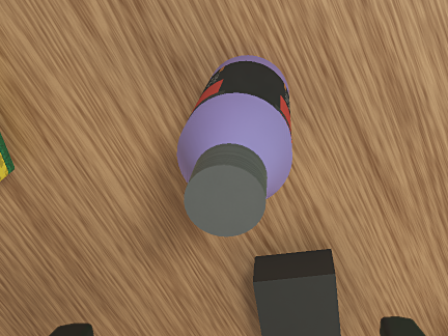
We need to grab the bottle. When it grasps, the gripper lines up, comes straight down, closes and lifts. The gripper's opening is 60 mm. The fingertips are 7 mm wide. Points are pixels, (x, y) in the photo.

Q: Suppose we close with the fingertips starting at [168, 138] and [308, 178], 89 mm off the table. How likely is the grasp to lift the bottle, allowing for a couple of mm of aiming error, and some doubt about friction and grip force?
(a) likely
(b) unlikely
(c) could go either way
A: a
